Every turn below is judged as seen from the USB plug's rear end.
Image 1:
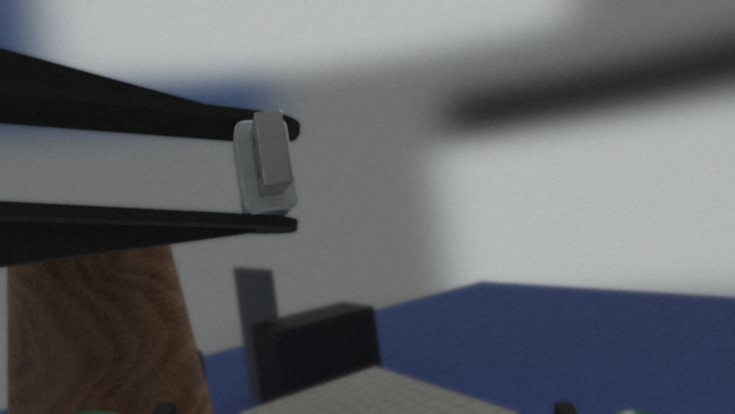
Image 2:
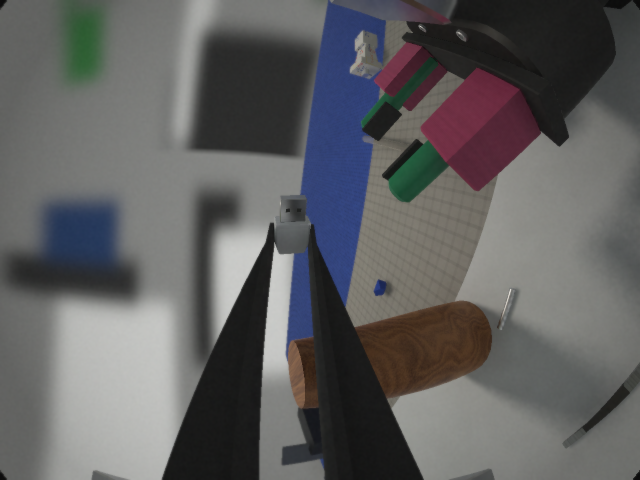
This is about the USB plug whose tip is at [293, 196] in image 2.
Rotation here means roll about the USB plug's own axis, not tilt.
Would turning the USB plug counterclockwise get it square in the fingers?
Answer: yes
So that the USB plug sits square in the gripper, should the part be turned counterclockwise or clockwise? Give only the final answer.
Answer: counterclockwise
